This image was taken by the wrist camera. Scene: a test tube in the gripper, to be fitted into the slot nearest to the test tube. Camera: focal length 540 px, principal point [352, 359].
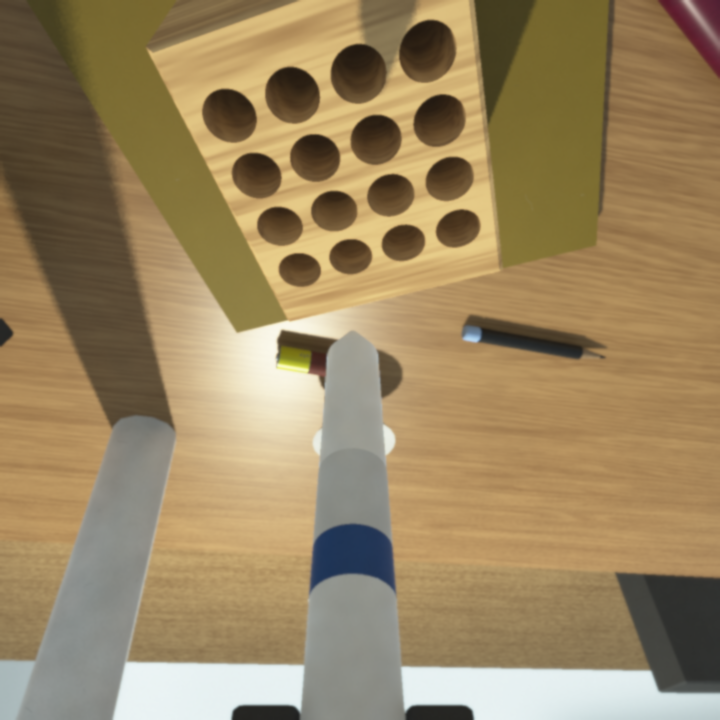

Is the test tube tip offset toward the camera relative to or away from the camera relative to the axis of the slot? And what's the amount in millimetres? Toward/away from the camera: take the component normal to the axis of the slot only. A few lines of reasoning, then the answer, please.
Tip at [352, 335], slot at [350, 257]
Gap along the axis ≈ 43.3 mm
Pushed straight in, it lands at [348, 246]
Its miss has a component of 11.1 px toward the camera
Scale that way ≈ 2.42 px/mm
Offset = 11.1 / 2.42 = 4.6 mm
=> toward, 4.6 mm
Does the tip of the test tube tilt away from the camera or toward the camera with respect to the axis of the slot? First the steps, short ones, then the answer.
If it were straight, the test tube would be seen about 44° from end-on
It's seen about 30° from end-on
Its rear end leans 44 - 30 = 14° toward the camera, so its tip points away from the camera
=> away
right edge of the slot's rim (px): [372, 255]
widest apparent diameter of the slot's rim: 43 px
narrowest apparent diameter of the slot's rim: 35 px
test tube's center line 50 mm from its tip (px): [352, 455]
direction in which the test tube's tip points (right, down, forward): [0.00, -0.53, 0.85]
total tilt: 15 deg
